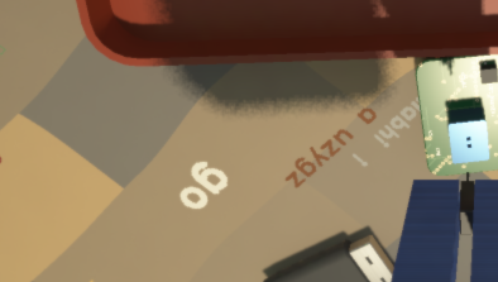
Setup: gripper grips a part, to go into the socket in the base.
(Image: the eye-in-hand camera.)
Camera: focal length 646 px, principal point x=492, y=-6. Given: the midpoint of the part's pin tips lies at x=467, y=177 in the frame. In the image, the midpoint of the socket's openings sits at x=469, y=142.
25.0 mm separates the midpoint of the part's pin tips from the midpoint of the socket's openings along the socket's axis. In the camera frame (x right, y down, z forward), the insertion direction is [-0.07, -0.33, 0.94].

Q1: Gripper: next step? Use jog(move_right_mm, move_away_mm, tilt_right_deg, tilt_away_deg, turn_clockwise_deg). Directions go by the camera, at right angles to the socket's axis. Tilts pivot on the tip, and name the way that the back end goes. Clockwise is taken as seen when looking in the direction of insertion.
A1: jog(1.0, 4.8, 2, 9, -5)
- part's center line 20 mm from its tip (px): x=467, y=216
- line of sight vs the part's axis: 27°
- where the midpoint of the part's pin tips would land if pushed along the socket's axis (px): x=464, y=128
